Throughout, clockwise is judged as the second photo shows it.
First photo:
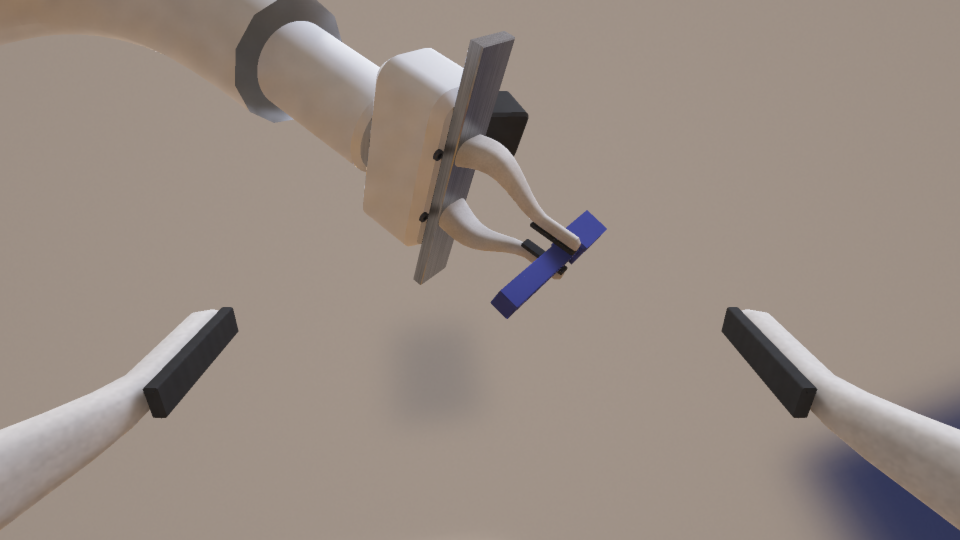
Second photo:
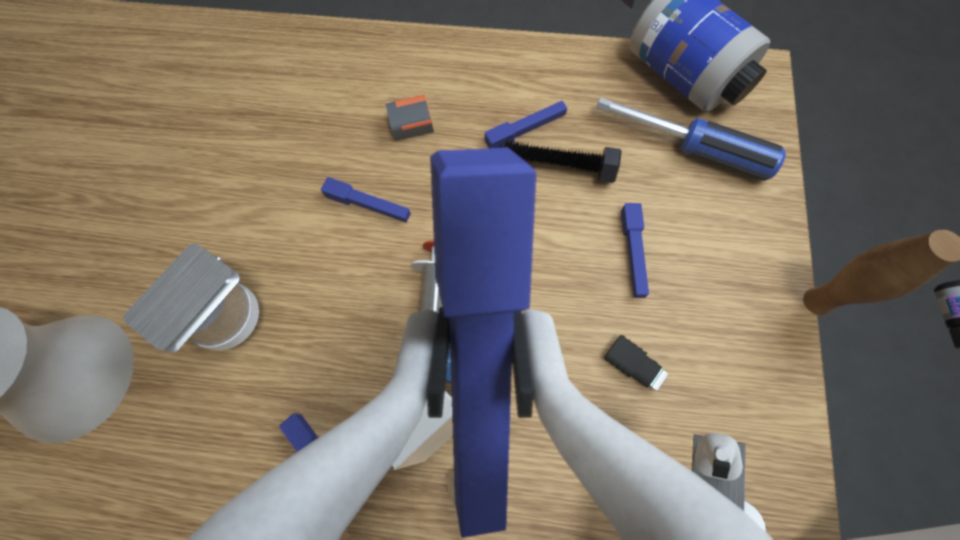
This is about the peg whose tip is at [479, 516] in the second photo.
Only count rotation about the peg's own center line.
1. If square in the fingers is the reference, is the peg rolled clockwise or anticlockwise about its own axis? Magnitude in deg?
Anticlockwise, 11°
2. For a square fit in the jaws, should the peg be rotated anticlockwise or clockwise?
Clockwise
